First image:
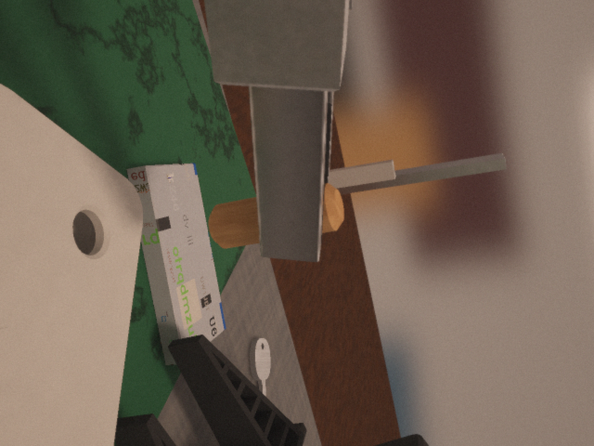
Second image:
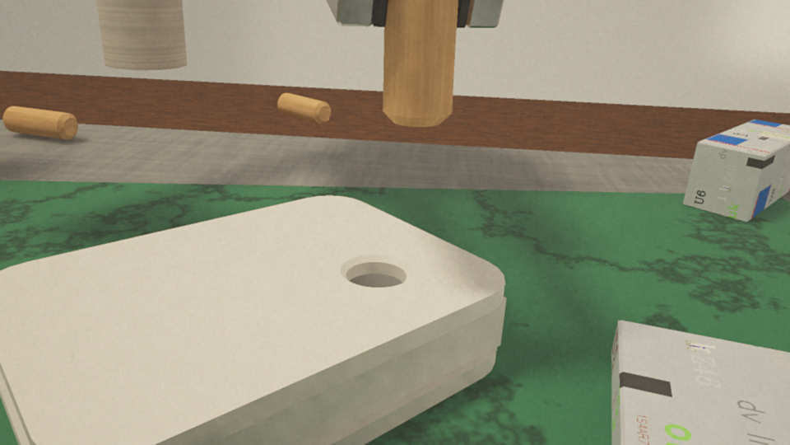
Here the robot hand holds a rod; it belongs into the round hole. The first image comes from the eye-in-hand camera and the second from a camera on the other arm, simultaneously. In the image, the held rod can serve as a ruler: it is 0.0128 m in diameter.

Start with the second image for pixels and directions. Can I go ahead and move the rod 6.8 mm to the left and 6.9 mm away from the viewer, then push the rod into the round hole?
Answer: No. Tilt the rod's back end 2° toward the viewer, pivoting on its leading end. Then make that move, and slide it straight in.
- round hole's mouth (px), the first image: (92, 231)
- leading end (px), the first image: (216, 227)
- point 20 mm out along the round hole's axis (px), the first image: (152, 222)
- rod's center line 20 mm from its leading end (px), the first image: (280, 215)
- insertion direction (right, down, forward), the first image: [-0.95, 0.13, 0.29]
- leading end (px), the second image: (416, 122)
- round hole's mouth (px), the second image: (376, 270)
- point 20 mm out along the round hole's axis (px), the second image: (379, 183)
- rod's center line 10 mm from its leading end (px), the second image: (418, 67)
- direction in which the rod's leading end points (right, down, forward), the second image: [-0.02, 0.94, 0.35]
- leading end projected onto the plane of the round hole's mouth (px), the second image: (407, 286)
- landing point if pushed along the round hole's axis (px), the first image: (113, 242)
